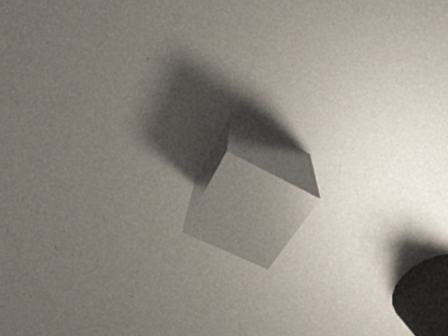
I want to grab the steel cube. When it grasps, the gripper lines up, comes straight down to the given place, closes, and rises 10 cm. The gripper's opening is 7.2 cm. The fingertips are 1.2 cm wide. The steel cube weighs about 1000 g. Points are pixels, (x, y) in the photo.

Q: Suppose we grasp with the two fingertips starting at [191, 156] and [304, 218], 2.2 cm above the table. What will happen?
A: It's held firmly, and lifts cleanly.
